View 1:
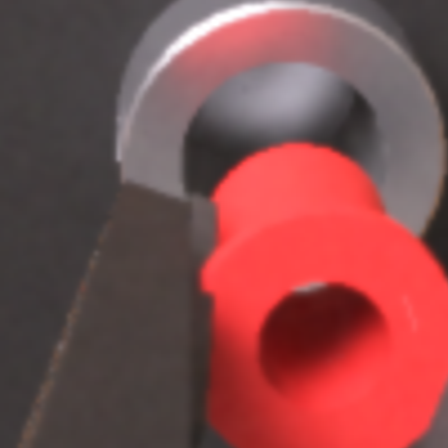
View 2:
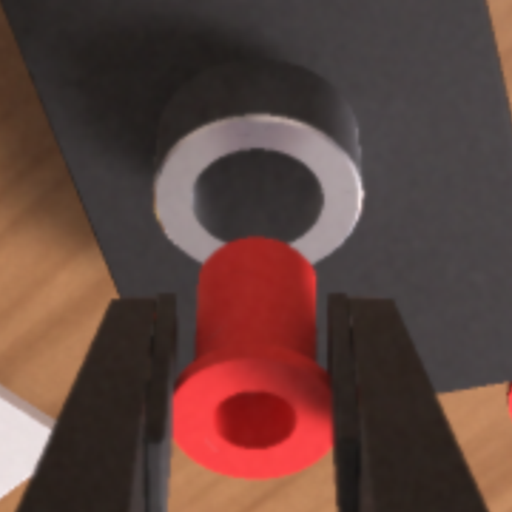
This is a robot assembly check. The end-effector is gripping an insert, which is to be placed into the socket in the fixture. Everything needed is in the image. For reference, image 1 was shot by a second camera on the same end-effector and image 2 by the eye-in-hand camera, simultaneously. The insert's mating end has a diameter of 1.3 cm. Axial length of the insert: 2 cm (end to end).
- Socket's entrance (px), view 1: (284, 162)
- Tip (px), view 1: (296, 233)
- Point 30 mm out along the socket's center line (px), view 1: (320, 309)
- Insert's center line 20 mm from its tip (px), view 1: (323, 344)
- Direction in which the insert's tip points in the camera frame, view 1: [-0.09, -0.16, 0.98]
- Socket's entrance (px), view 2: (257, 200)
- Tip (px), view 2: (257, 281)
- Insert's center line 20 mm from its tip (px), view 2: (254, 419)
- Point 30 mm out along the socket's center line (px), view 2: (255, 391)
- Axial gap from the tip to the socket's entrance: 14.3 mm
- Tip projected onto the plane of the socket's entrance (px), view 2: (257, 196)
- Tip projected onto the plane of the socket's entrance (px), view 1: (281, 168)
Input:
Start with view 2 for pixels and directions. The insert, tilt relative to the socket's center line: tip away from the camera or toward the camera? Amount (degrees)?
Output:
Away, 0.3°
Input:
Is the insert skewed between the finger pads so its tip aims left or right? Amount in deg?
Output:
Right, 0.8°
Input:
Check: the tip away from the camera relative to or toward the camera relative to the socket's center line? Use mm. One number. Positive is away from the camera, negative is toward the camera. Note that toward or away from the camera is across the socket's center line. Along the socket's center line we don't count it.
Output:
-0.5
